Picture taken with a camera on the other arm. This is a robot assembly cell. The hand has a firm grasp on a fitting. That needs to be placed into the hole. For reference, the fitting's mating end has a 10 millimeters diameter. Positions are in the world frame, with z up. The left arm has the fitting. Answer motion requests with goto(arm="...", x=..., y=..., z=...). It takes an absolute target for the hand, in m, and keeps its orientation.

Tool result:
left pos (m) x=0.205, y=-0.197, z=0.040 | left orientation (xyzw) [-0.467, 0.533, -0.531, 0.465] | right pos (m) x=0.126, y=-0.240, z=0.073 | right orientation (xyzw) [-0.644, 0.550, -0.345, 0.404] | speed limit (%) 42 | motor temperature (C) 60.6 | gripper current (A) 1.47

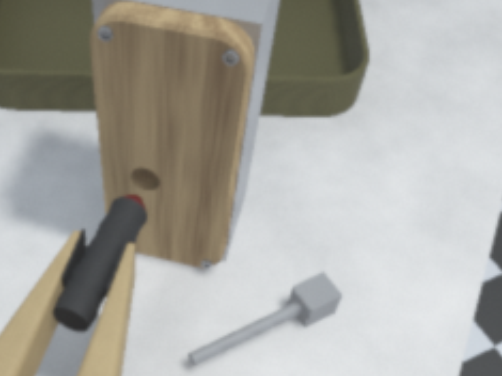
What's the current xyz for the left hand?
x=0.205, y=-0.197, z=0.040

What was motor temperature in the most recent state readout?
60.6 C

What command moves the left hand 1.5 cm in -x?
goto(arm="left", x=0.190, y=-0.197, z=0.040)
